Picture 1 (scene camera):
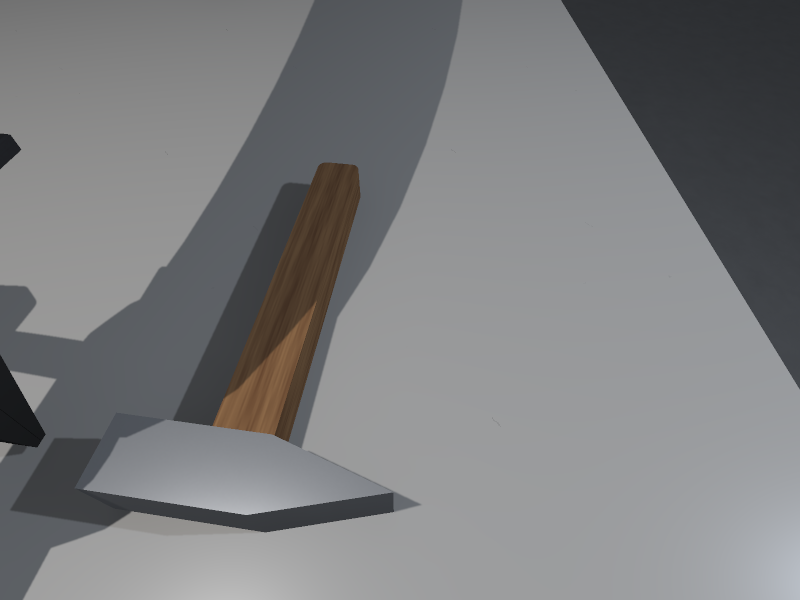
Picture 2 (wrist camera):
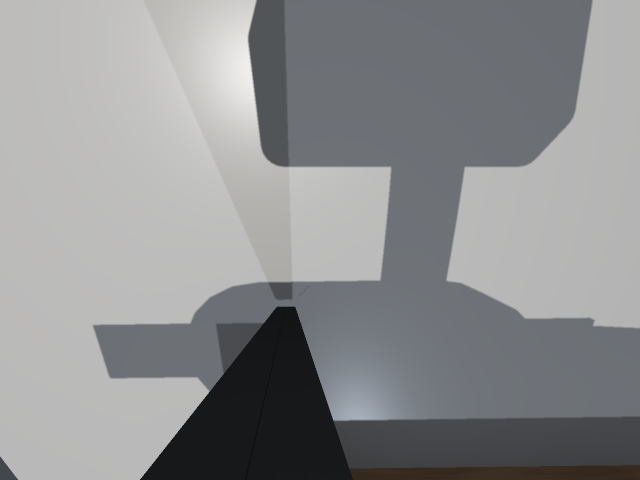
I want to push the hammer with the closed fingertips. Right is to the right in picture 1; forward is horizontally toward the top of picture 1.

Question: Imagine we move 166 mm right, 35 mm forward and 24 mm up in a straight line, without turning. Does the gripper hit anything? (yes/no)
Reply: yes
